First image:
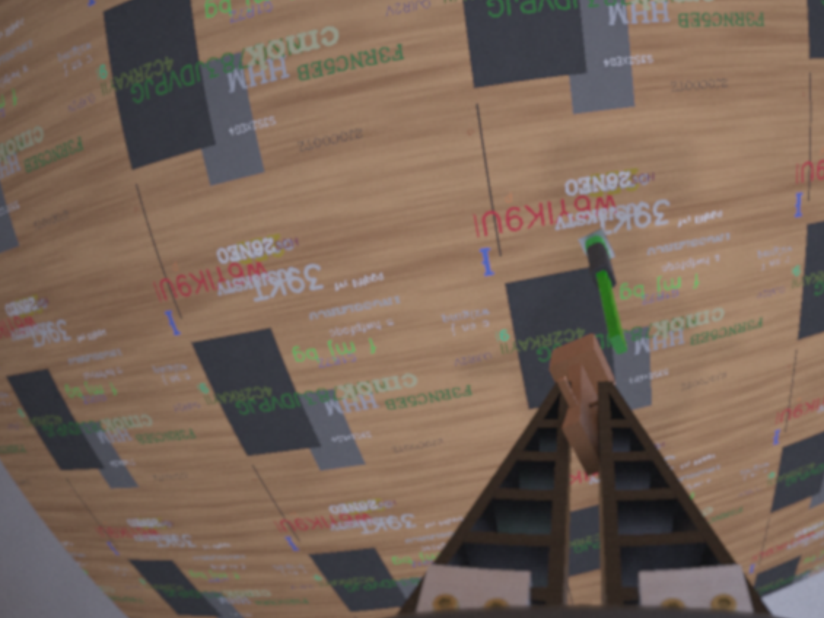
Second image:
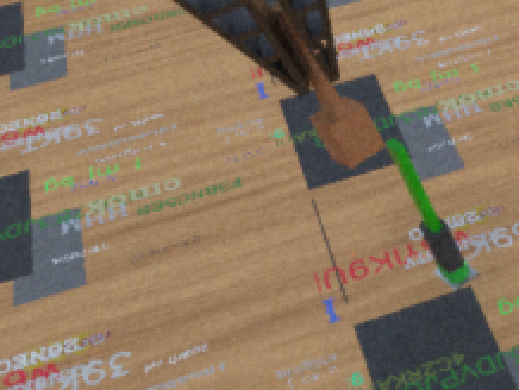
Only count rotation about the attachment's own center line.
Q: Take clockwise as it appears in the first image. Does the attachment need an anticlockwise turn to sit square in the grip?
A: no
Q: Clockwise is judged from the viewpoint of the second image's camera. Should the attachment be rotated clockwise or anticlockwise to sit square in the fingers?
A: clockwise
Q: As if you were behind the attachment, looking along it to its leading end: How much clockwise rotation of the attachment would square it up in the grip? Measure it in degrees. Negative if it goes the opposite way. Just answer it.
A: 23.9
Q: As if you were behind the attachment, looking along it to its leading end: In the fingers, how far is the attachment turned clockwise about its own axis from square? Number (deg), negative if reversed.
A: -23.9
